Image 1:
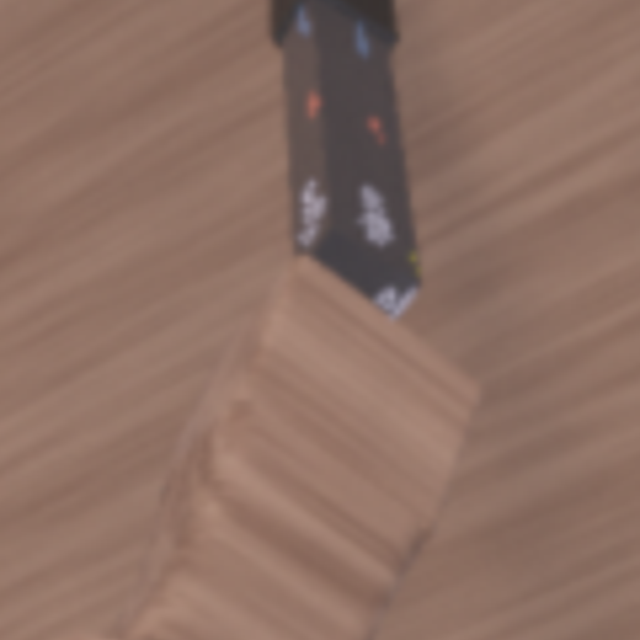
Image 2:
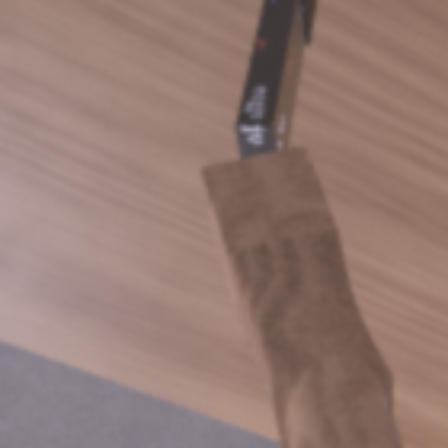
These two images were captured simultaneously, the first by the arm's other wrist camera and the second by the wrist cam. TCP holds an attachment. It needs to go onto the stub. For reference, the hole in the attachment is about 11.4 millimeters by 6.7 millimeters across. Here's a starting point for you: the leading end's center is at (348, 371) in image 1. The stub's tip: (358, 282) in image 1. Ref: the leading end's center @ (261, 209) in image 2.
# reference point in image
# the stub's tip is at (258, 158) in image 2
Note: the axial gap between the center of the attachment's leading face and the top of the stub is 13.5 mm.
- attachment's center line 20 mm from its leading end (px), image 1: (285, 529)
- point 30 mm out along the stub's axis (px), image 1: (376, 467)
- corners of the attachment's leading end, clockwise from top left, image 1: (302, 248), (489, 388), (389, 479), (214, 356)
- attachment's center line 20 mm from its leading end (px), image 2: (294, 301)
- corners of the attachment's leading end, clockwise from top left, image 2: (198, 166), (306, 143), (317, 246), (222, 268)
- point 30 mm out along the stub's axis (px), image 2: (237, 270)
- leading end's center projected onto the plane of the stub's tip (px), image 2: (270, 162)
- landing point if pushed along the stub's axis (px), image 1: (342, 293)

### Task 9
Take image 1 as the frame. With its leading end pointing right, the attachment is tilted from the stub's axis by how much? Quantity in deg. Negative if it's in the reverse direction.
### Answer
20

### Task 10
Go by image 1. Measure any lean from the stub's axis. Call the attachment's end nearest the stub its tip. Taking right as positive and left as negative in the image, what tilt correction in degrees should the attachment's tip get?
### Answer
-20°

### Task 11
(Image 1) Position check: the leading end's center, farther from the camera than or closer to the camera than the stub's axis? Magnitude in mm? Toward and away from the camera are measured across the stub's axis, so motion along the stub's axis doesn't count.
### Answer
1 mm farther

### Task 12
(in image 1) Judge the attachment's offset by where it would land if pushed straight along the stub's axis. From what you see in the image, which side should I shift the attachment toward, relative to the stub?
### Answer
The right

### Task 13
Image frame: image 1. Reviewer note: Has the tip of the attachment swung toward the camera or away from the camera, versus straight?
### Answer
The tip has swung 8° toward the camera.

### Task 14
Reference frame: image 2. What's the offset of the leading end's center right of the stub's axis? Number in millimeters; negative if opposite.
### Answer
2
